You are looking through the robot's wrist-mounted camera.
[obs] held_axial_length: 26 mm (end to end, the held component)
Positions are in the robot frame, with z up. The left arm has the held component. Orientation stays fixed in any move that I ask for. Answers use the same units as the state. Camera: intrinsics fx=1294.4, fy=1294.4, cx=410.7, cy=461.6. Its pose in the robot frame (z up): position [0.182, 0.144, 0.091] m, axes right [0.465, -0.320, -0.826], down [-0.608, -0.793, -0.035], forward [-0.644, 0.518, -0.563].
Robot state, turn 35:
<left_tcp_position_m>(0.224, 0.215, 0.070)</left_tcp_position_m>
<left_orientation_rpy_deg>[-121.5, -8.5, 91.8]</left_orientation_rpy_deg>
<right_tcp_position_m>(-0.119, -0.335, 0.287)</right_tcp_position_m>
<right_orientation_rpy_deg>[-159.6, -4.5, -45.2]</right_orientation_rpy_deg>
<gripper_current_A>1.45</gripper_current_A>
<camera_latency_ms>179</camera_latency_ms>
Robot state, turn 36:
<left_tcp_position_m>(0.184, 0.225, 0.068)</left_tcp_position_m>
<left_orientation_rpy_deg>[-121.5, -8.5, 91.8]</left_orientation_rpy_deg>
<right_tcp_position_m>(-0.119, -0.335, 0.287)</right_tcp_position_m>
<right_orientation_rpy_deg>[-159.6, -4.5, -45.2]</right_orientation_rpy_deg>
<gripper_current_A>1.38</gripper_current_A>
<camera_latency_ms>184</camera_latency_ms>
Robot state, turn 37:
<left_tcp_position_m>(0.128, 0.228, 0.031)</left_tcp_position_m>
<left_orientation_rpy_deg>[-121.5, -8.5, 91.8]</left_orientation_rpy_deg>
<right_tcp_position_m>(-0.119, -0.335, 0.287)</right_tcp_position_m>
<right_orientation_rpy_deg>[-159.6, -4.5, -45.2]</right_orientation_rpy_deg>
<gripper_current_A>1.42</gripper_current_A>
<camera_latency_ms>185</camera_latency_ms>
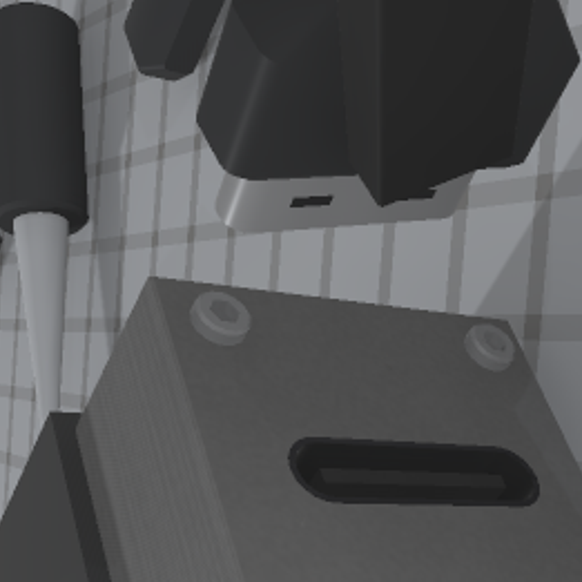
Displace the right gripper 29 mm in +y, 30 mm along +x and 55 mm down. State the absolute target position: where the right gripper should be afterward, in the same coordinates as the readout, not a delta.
(-0.089, -0.306, 0.232)

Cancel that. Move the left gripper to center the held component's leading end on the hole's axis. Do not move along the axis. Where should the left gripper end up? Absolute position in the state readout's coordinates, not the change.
(0.128, 0.206, 0.024)
